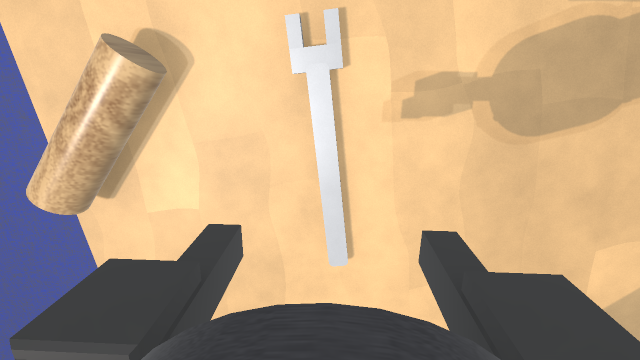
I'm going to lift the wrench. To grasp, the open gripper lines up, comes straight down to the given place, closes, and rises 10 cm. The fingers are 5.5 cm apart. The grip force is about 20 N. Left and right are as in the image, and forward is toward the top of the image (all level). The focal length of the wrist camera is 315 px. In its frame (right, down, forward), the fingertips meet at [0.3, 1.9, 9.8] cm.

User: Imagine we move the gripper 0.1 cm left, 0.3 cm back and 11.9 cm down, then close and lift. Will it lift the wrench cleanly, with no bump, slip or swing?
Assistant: No.

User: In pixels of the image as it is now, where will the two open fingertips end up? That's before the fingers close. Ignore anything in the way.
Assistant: [290, 157] and [371, 159]

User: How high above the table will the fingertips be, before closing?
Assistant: 1.2 cm

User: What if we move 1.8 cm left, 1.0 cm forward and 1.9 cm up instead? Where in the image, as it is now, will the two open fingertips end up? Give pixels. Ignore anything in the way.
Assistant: [147, 237] and [366, 244]

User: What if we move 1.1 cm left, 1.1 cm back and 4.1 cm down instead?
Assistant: [245, 217] and [368, 220]

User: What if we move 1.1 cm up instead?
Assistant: [232, 258] and [429, 265]
